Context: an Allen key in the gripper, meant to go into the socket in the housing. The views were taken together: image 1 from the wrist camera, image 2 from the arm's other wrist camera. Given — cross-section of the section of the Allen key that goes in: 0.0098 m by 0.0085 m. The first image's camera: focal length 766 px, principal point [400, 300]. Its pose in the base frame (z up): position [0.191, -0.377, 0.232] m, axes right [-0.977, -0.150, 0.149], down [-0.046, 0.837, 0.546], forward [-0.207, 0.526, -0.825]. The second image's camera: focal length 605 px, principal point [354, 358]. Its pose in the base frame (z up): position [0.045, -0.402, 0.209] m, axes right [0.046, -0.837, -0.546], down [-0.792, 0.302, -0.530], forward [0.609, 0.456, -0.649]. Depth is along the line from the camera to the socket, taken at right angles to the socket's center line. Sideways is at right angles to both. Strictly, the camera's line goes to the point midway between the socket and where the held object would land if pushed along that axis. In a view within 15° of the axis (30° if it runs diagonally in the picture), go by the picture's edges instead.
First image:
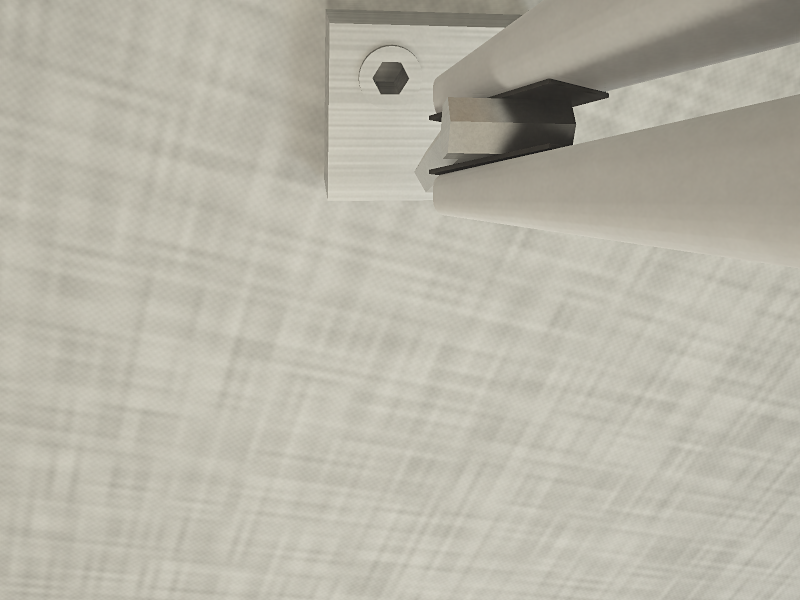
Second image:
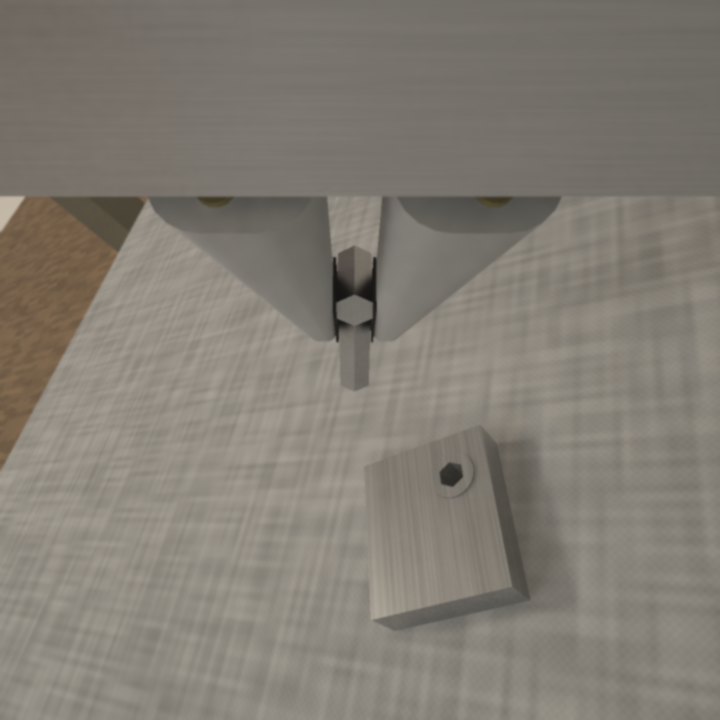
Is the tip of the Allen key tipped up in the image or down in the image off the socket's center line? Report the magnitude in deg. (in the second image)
down, 29 degrees

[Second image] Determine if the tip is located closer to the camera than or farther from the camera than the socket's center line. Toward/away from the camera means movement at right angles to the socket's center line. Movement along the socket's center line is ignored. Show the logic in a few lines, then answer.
The second image: tip at [354, 380], socket at [451, 474]
The first image: tip at [437, 172], socket at [390, 78]
Let g be the gap along the axis, d the offset away from the second image's camera, and s the offset downward in the second image
s ≈ -1.2 mm
In the second image it looks 39.5 mm out along the axis: 0.58 g + 0.81 d = 39.5
In the first image it looks 0.7 mm across the axis (right is positive): -0.99 d + 0.12 s = 0.7
Solving: g = 69.3 mm, d = -0.9 mm
Answer: closer

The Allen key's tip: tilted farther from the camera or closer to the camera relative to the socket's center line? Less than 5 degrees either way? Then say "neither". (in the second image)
farther

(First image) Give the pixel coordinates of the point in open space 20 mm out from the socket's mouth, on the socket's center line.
[401, 101]

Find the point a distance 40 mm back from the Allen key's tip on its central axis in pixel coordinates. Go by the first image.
[474, 130]

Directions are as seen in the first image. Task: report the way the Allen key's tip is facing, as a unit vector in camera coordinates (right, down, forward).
[-0.10, 0.00, 0.99]

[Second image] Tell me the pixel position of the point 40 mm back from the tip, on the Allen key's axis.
[354, 276]

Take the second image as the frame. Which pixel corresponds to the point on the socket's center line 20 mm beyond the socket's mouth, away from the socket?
[426, 451]

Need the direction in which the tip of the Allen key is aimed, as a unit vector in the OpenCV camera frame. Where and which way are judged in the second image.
[0.00, 0.69, 0.72]

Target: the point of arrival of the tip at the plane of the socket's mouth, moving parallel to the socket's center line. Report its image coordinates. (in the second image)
[454, 473]

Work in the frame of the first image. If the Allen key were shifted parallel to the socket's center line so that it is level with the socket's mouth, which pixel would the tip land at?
[391, 73]
